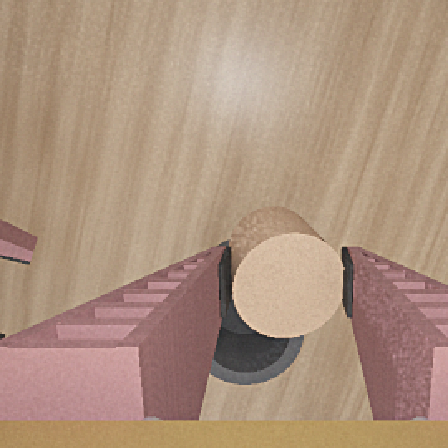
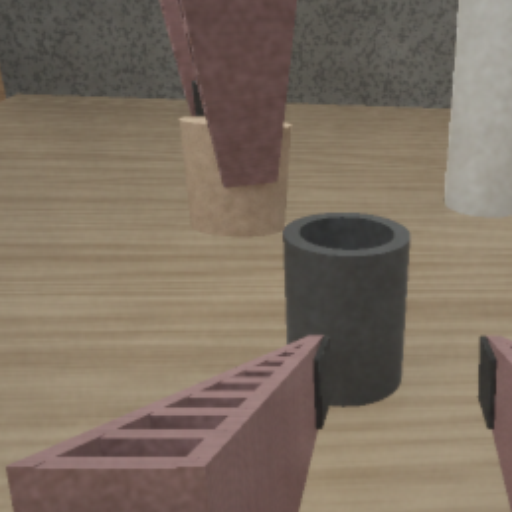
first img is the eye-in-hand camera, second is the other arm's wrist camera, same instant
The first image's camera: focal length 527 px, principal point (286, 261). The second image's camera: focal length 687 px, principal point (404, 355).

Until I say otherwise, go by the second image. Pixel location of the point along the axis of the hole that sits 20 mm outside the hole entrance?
(347, 176)
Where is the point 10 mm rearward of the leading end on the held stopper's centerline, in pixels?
(238, 197)
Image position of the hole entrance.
(347, 232)
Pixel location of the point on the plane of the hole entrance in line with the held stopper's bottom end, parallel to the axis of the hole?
(239, 232)
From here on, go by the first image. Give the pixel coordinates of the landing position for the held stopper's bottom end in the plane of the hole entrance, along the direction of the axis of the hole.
(270, 245)
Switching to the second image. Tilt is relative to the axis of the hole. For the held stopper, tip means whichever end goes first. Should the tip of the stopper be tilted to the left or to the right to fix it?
The tip should be tilted to the right.
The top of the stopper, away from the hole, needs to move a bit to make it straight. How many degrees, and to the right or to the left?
2° to the left
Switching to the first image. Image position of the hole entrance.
(246, 334)
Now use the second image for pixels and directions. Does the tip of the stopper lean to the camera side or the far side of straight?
It leans to the camera side, by 7°.
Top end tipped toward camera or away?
away
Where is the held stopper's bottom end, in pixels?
(238, 226)
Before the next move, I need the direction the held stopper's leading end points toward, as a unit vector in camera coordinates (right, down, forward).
[-0.07, 0.92, 0.38]
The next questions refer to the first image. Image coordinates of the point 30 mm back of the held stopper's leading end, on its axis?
(287, 281)
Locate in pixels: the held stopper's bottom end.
(271, 247)
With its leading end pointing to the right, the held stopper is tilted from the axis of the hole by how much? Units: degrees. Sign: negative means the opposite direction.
-6
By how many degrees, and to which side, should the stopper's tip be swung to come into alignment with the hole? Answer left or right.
6 degrees, right
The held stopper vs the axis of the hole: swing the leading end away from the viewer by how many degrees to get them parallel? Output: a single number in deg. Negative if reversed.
4
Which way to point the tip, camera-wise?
Away from the camera.
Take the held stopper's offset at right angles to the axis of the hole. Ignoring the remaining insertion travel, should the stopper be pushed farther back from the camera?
Yes.
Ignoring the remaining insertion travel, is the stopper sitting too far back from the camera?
No.
